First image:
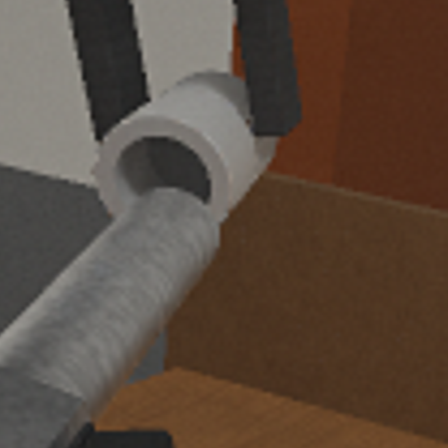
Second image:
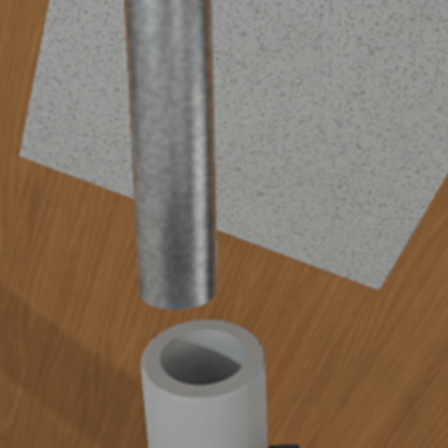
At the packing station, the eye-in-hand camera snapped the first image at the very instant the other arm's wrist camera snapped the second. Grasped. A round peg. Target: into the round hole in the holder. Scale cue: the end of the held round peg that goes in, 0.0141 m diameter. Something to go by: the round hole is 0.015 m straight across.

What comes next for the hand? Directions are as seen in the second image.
Tilt the round peg's tail end 3 degrees nearer to the camera, pivoting on its tip. Move the round peg 3.5 mm to the right and 5.0 mm nearer to the camera. Then push it straight in.
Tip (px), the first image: (173, 231)
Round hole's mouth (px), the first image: (162, 182)
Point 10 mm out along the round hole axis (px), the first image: (143, 201)
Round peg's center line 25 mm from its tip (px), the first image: (114, 301)
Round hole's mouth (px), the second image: (202, 355)
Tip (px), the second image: (178, 288)
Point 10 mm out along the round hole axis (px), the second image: (199, 305)
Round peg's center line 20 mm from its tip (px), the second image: (174, 182)
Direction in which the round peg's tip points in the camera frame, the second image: [0.02, 0.97, 0.24]
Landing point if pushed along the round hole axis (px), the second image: (182, 339)
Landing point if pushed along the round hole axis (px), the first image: (192, 210)
